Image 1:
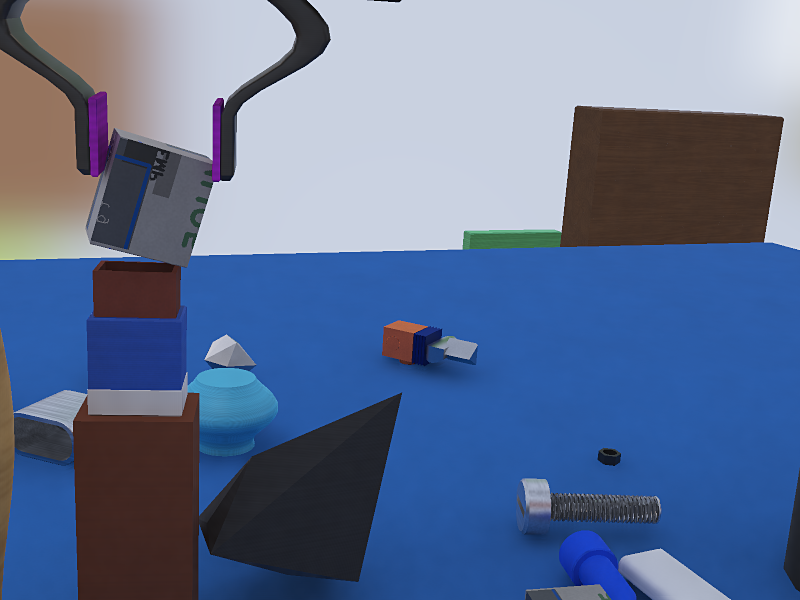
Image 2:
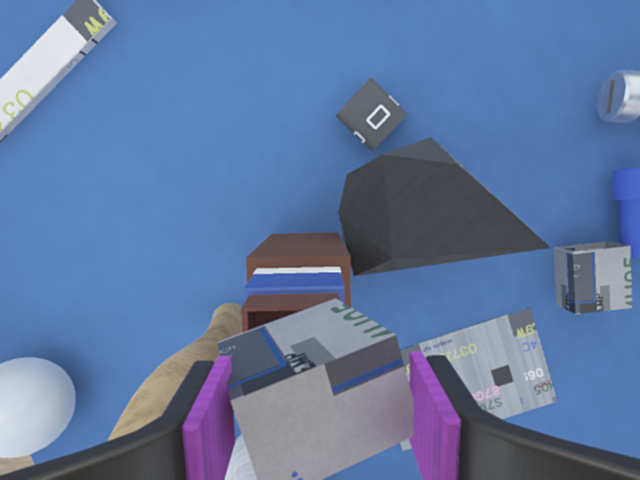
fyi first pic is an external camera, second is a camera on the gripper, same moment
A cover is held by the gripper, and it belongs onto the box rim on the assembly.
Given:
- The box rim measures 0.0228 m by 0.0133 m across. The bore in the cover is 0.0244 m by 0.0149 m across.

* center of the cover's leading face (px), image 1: (135, 248)
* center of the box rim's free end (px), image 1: (137, 266)
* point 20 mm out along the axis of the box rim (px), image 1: (137, 197)
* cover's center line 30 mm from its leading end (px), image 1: (165, 147)
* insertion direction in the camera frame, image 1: [-0.06, 0.97, 0.25]
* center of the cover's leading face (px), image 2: (289, 356)
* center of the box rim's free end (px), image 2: (291, 335)
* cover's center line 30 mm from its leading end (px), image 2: (332, 417)
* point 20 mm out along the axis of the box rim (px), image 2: (286, 369)
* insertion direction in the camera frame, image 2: [-0.01, -0.12, 0.99]
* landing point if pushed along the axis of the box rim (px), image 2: (291, 346)
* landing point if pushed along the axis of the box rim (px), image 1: (135, 268)

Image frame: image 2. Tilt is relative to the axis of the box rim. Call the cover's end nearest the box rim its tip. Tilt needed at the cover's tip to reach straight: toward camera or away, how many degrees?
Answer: Toward, 5°

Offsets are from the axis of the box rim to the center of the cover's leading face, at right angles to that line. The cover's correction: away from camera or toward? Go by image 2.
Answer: Toward the camera.

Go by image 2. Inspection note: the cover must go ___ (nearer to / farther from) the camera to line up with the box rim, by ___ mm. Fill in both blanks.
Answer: Nearer to, 2.8 mm

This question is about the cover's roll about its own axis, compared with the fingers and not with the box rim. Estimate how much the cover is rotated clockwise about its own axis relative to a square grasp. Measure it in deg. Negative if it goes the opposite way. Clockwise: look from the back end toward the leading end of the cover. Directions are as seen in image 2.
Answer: -15

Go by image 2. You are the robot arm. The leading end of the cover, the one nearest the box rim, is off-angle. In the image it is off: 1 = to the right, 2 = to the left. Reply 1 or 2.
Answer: 2

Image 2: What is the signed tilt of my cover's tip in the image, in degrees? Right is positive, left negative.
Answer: -16°

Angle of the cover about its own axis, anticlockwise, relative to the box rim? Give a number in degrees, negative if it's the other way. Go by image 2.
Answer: 15

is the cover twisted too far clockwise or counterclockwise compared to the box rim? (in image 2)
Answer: counterclockwise

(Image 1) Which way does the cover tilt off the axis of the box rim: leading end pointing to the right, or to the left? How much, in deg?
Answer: left, 16 degrees

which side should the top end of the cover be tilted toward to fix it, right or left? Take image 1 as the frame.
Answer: left

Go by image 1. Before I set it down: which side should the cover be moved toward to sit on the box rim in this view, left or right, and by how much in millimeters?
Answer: Right, 0.6 millimeters

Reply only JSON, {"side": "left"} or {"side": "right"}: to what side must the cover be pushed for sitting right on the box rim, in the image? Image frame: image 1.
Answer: {"side": "right"}
